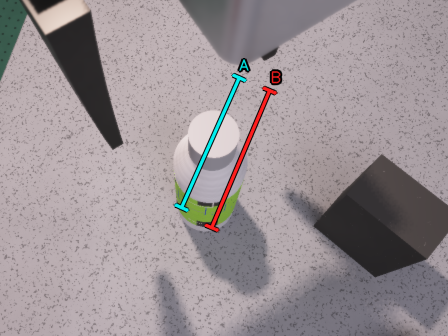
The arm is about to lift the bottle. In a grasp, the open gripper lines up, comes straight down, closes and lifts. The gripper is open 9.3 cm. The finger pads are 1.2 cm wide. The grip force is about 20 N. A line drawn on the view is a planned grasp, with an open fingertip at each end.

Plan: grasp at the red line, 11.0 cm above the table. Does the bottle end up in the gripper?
No
